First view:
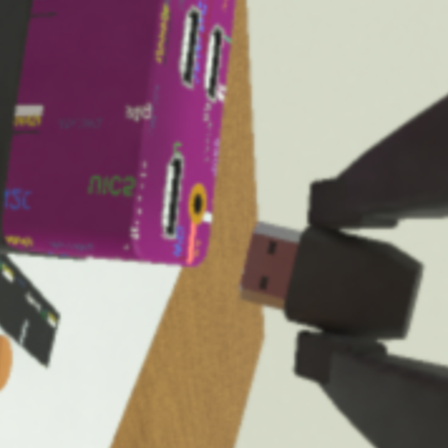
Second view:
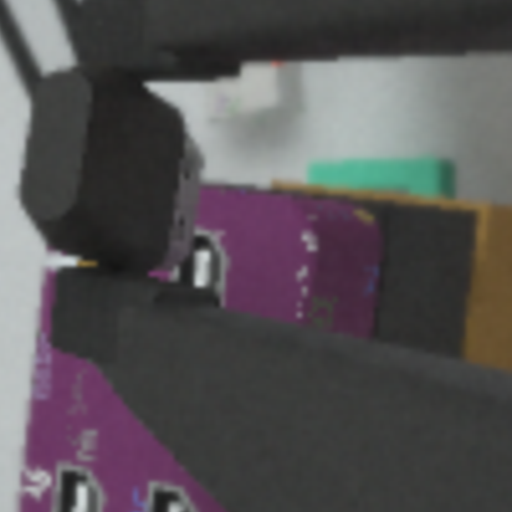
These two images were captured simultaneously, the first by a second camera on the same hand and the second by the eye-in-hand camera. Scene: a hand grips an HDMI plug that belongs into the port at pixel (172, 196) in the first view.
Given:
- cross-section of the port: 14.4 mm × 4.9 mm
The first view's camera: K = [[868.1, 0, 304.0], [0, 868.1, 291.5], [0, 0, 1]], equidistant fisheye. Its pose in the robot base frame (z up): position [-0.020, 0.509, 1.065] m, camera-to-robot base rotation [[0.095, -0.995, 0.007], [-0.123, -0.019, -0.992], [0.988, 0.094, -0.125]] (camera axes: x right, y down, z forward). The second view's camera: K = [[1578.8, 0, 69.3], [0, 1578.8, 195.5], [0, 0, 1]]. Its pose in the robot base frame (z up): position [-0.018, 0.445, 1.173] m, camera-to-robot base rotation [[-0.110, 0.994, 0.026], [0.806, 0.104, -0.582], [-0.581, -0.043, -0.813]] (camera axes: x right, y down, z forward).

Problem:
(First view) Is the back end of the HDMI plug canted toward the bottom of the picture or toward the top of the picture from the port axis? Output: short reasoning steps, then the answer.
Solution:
Leading end at [249, 260]
20 mm back along its center line: [358, 287]
If it were straight, that would be at [361, 269]
The difference has a component of 18.1 px toward the bottom of the picture
At about 5.98 px/mm, that's 18.1 / 5.98 = 3.0 mm
Its back end leans asin(3.0 / 20) = 9° that way, so its leading end points toward the top of the picture
So: Down
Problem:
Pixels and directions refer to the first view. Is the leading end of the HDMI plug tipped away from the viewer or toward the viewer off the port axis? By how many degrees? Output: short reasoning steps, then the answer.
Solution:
If it were straight, the HDMI plug would be seen about 69° from end-on
It's seen about 69° from end-on
Its back end leans 69 - 69 = 0°
So: 0 degrees
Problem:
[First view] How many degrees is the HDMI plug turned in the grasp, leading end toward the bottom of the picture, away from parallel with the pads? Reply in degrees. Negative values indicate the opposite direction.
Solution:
-9
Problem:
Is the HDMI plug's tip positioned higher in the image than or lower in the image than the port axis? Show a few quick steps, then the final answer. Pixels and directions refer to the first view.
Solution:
Leading end at [249, 260], port at [172, 196]
Gap along the axis ≈ 18.2 mm
Pushed straight in, it lands at [157, 252]
Its miss has a component of 57.6 px toward the bottom of the picture
Scale that way ≈ 5.44 px/mm
Offset = 57.6 / 5.44 = 10.6 mm
So: Lower
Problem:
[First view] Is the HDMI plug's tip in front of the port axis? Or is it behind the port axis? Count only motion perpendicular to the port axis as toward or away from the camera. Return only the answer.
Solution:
In front
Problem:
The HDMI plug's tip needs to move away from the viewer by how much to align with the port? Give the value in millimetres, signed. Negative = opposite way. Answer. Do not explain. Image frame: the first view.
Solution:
4.6
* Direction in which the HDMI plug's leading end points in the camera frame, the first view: [-0.93, -0.24, 0.29]
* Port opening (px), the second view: [196, 299]
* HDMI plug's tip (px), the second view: [178, 203]
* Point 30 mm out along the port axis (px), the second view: [83, 310]
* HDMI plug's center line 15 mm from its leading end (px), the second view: [121, 176]
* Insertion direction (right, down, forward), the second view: [0.43, 0.02, 0.90]
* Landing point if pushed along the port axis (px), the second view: [238, 207]
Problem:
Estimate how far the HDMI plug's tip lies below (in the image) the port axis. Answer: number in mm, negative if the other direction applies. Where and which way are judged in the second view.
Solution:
-10.2
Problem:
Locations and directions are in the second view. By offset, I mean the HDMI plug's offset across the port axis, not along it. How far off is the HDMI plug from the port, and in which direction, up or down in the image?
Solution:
10.2 mm up
